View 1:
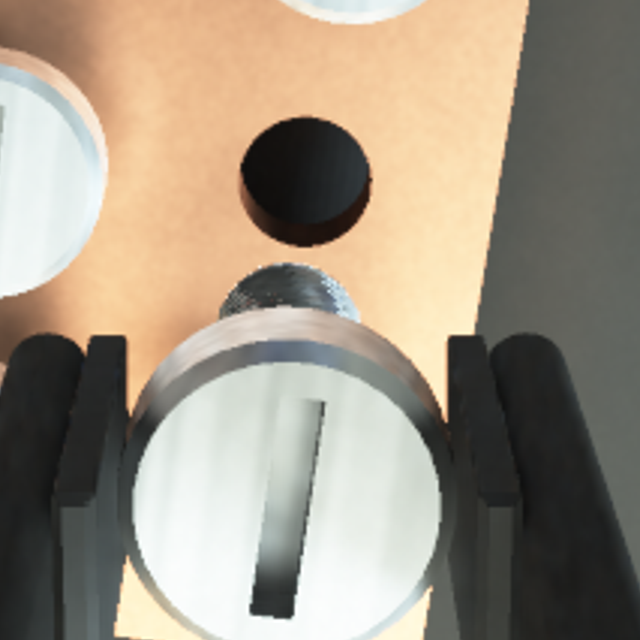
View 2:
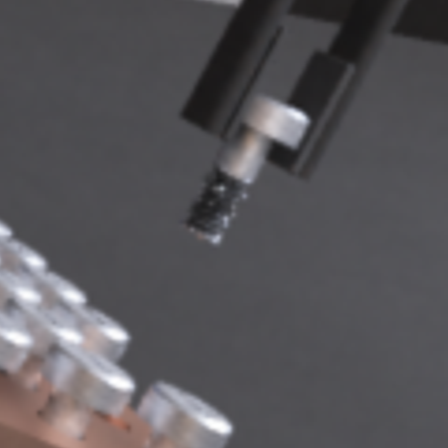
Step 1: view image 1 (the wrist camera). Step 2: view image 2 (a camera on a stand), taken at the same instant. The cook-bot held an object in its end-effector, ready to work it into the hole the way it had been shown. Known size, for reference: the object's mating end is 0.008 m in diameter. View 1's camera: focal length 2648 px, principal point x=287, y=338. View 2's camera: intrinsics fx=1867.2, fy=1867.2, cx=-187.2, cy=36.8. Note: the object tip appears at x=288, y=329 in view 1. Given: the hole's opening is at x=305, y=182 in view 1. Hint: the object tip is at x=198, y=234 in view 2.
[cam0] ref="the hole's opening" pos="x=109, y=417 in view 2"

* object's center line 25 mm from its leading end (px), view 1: x=286, y=491
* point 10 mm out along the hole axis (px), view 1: x=306, y=219
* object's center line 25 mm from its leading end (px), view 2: x=265, y=110
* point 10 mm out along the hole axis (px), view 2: x=135, y=368
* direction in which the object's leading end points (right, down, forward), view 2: [-0.45, 0.89, 0.08]
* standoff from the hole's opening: 36.6 mm
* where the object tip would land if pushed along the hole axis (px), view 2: x=102, y=413
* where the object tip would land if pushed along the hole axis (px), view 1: x=288, y=170
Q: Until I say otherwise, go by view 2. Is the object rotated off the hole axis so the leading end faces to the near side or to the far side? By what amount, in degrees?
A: 0°
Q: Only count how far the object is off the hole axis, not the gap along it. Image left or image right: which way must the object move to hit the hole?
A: Image right
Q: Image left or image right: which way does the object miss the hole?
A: Image left
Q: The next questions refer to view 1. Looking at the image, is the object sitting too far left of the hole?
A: Yes
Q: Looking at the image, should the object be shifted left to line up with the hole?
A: No
